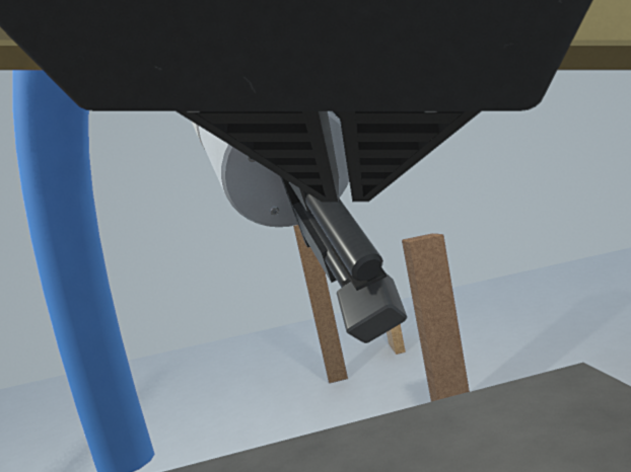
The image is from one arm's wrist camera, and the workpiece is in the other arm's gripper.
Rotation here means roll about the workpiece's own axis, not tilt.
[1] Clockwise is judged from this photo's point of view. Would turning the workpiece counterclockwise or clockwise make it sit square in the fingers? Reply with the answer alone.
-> clockwise
